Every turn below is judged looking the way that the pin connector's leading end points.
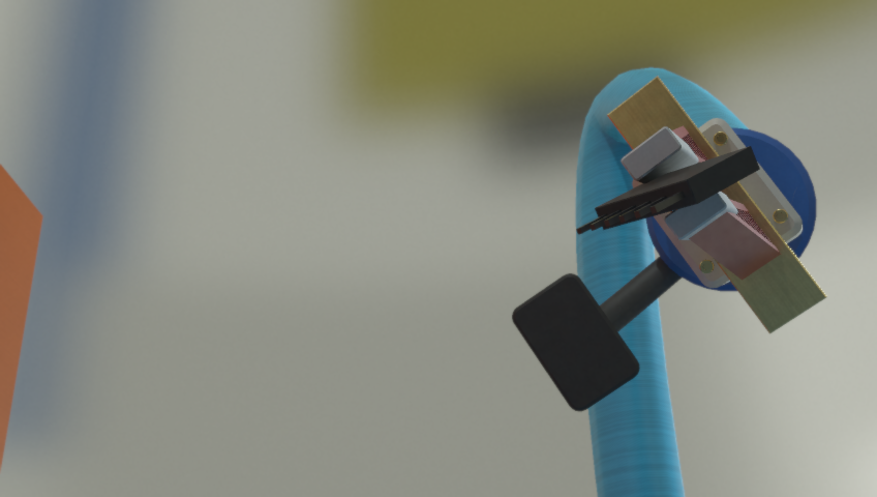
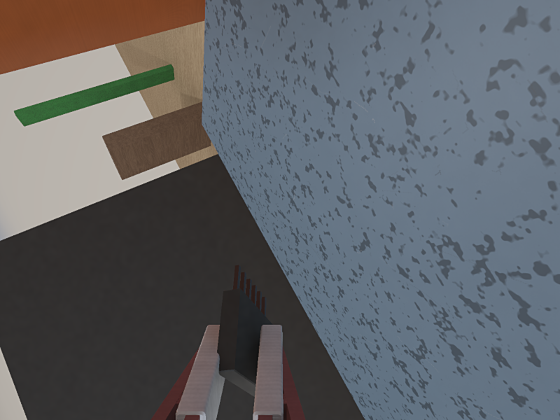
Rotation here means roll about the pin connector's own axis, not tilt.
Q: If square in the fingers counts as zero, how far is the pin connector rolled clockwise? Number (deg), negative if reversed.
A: -19

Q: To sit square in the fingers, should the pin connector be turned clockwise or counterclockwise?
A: clockwise
